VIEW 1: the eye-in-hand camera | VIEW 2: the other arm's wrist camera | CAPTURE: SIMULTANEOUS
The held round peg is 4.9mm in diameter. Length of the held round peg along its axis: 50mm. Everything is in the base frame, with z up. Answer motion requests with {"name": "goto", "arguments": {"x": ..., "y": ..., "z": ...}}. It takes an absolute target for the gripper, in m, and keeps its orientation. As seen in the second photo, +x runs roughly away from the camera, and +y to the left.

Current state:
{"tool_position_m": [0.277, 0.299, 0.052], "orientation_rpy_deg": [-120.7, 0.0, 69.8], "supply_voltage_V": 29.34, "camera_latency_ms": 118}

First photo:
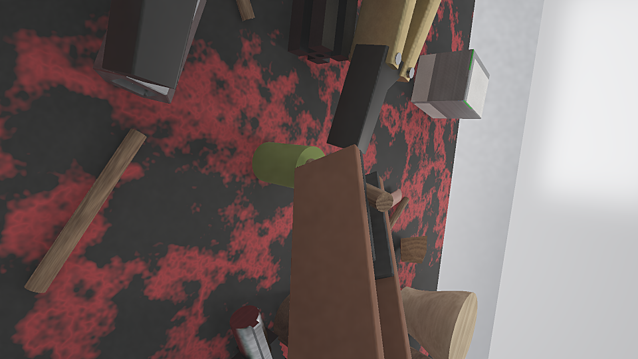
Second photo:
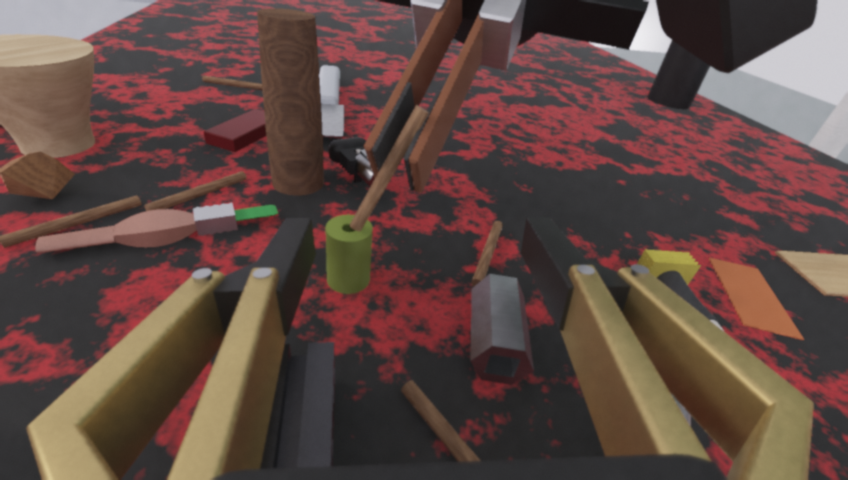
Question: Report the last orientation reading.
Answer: [-120.7, 0.0, 69.8]
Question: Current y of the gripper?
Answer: 0.299 m
